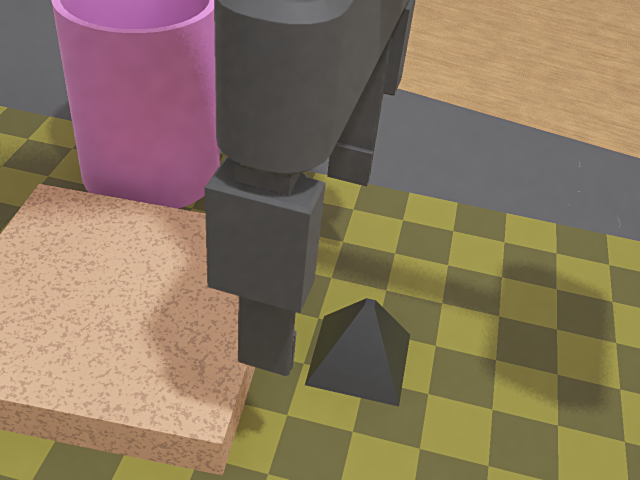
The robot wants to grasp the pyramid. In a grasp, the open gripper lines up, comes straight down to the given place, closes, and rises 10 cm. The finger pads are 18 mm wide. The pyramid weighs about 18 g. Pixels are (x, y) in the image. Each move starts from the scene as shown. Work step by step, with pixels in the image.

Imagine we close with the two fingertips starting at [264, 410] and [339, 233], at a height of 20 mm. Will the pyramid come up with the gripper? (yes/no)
Way in: clear.
Between the pads: nothing. They close 6 mm to the side of it.
Answer: no

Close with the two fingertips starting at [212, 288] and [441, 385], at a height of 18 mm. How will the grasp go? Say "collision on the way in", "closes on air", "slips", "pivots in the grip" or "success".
Way in: a finger hits the box at [197, 296].
Answer: collision on the way in
